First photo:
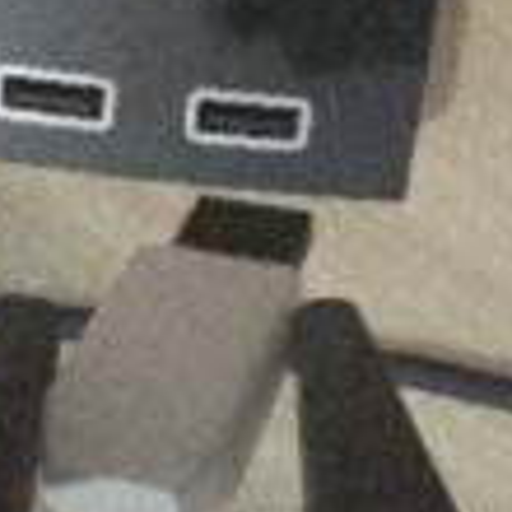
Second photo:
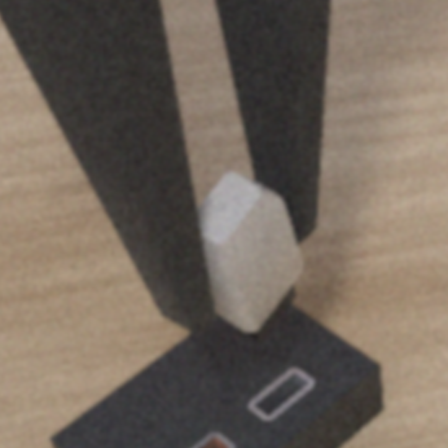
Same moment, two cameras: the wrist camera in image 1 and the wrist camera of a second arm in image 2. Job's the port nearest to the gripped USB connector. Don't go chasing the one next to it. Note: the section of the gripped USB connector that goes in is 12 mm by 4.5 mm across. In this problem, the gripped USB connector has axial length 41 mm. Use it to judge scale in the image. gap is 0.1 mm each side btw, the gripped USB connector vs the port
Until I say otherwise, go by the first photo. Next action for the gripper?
Tilt the gripped USB connector's back end 18 degrees right and 10 degrees towards the camera, pivoting on its tip. Roll it 6 degrees clockwise, as seen from its back end. Move the gripped USB connector 0.6 mm left. Then slide it straight in.

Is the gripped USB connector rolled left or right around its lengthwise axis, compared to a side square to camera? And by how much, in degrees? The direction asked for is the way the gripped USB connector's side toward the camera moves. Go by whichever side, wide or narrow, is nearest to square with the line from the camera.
20 degrees left

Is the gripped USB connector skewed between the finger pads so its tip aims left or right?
right
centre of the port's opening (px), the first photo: (247, 120)
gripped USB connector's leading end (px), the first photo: (256, 217)
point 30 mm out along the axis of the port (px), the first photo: (251, 243)
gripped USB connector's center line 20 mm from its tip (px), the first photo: (192, 343)
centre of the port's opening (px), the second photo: (281, 394)
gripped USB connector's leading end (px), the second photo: (270, 313)
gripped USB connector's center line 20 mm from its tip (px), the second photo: (250, 267)
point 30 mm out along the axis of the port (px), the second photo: (262, 291)
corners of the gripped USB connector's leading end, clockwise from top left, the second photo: (279, 283), (298, 295), (261, 344), (242, 331)
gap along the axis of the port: 23.8 mm
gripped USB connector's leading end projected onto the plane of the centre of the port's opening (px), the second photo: (284, 393)
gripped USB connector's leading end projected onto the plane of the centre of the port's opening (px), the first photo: (252, 123)

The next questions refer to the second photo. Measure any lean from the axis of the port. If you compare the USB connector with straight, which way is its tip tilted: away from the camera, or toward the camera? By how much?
Away from the camera, 20 degrees
